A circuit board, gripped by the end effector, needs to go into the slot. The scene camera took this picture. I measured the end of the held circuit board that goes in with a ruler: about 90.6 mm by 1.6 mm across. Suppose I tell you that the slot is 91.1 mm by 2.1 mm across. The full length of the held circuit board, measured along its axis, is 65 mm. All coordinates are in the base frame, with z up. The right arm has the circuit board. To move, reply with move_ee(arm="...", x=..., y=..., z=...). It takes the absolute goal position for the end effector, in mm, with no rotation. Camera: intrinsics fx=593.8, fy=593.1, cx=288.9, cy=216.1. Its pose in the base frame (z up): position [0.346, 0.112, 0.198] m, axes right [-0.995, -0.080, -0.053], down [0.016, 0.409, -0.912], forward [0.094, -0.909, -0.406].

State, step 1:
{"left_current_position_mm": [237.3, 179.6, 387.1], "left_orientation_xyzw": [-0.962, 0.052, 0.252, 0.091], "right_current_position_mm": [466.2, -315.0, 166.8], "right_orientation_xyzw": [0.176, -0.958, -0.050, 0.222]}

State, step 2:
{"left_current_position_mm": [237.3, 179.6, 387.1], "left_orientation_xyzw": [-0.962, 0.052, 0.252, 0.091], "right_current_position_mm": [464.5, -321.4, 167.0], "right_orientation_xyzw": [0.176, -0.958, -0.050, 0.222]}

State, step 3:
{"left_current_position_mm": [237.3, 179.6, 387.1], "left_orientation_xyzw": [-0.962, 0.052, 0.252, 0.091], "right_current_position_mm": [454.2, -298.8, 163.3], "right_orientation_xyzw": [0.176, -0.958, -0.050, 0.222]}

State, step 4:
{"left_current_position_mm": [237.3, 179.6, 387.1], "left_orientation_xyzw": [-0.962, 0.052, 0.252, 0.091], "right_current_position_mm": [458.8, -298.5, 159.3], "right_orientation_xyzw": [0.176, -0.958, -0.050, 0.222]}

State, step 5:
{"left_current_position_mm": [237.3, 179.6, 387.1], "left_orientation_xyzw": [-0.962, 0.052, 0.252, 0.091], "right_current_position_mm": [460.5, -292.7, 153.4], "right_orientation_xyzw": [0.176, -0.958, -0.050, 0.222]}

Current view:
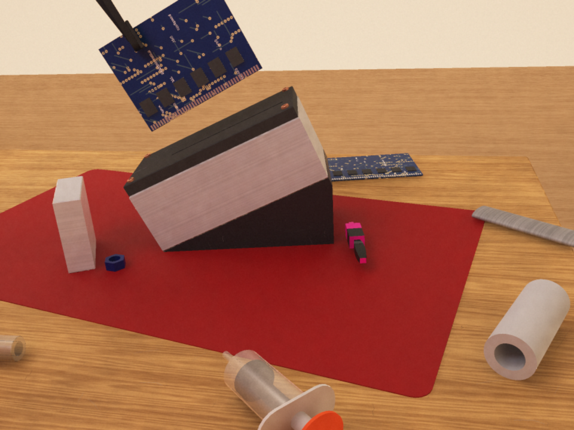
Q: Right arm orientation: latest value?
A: [0.176, -0.958, -0.050, 0.222]
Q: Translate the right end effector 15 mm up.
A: move_ee(arm="right", x=460.5, y=-292.7, z=168.4)
